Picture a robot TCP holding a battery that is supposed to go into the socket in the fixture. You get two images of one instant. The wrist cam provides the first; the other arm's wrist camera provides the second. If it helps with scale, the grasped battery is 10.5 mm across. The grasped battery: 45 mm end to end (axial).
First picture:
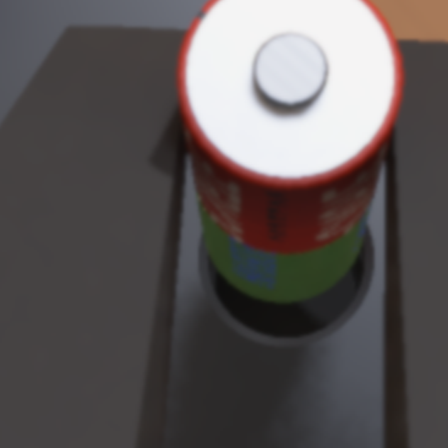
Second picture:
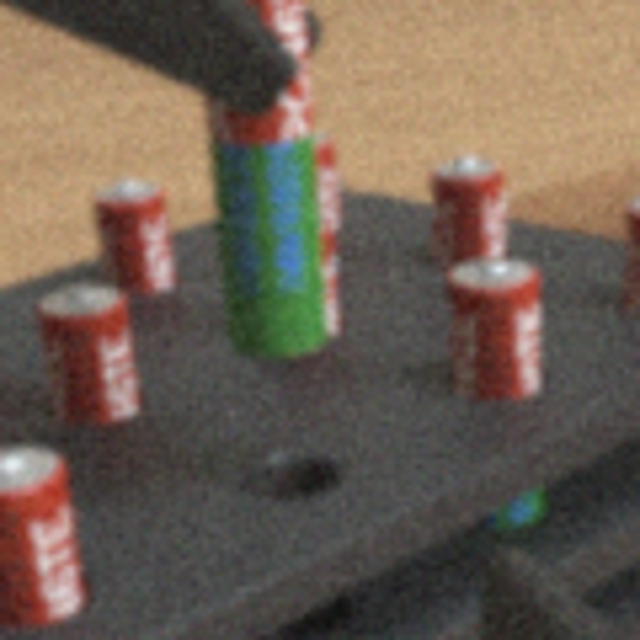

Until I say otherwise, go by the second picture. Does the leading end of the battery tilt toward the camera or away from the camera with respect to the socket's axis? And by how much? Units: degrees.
0 deg

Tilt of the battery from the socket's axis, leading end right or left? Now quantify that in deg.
0 deg
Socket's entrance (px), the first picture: (286, 257)
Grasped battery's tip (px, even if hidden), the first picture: (283, 221)
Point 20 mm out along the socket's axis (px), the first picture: (286, 212)
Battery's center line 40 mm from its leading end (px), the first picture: (289, 92)
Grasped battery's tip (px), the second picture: (278, 341)
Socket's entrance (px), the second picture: (288, 475)
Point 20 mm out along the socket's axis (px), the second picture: (273, 300)
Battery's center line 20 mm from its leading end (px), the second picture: (262, 152)
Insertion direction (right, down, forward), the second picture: [0.07, 0.89, 0.44]
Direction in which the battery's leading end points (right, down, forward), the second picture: [0.07, 0.89, 0.45]
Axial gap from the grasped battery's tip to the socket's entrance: 15.4 mm
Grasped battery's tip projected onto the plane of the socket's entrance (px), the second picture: (290, 474)
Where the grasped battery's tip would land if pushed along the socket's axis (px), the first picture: (283, 254)
